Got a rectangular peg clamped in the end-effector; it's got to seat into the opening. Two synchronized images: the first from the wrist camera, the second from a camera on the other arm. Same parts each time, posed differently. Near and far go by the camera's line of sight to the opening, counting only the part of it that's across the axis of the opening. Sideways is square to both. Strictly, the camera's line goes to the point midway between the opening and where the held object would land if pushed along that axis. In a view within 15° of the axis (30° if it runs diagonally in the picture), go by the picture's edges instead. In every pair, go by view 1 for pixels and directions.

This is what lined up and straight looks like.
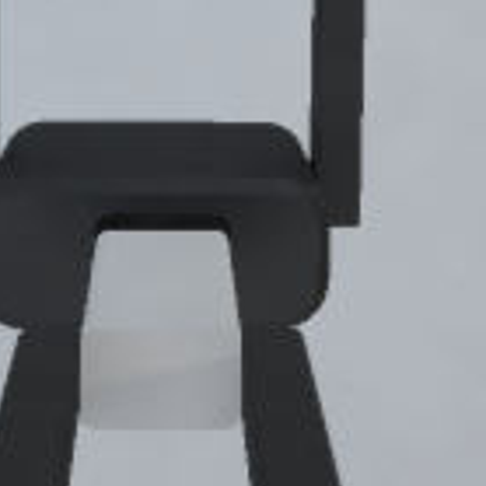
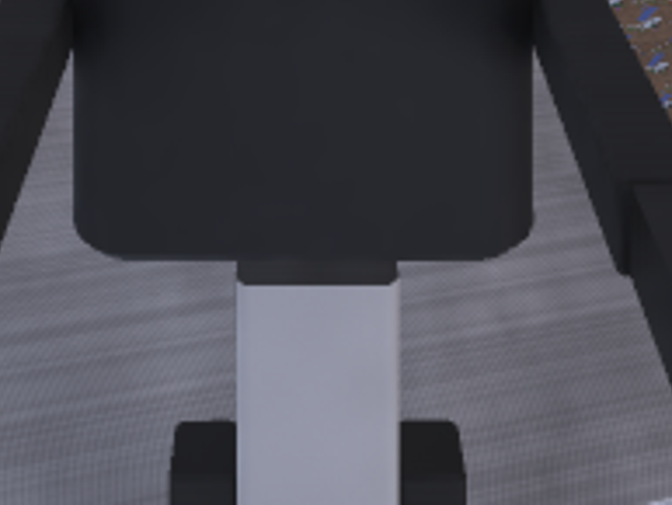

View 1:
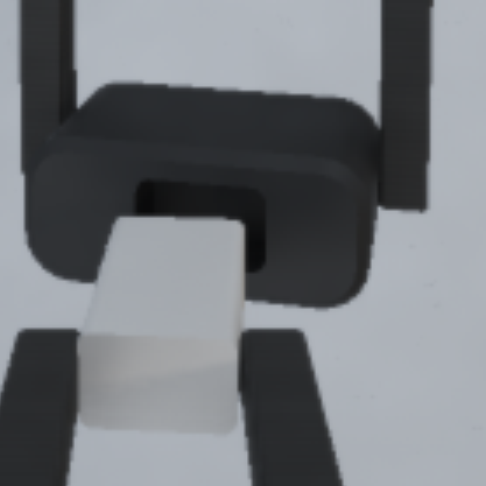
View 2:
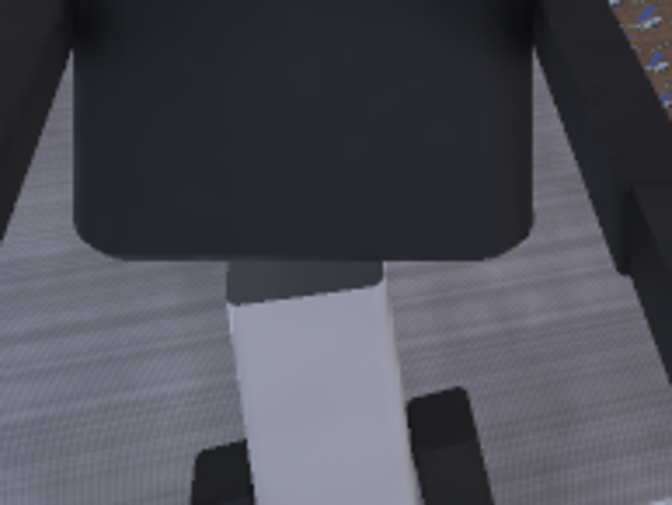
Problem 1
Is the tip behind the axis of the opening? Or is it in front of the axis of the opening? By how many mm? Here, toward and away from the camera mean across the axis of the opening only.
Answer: Behind, 2.2 mm

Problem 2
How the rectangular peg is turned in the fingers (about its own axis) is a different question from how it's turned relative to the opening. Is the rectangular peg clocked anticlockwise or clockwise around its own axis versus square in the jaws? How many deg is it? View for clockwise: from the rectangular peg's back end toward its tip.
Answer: Anticlockwise, 1°
